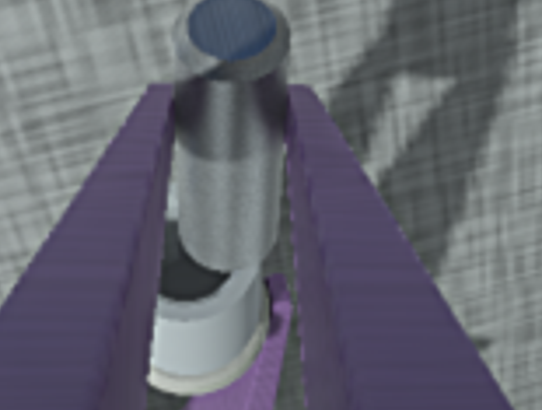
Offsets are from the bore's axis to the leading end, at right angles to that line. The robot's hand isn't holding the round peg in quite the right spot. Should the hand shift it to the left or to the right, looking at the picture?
It should shift it to the left.
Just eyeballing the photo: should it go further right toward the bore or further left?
It should go further left.
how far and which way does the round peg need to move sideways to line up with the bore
6 mm left
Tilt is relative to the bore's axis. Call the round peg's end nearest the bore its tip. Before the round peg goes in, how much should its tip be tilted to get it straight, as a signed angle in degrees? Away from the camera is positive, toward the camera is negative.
+4.4°
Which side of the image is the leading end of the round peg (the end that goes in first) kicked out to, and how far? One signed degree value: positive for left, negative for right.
1.7°
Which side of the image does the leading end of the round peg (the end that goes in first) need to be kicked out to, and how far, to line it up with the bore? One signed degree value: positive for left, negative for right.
-1.7°
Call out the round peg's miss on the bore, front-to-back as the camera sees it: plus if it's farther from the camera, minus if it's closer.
-2 mm
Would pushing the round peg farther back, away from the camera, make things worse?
No
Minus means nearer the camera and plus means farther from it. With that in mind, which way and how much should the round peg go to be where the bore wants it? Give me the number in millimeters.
+2 mm
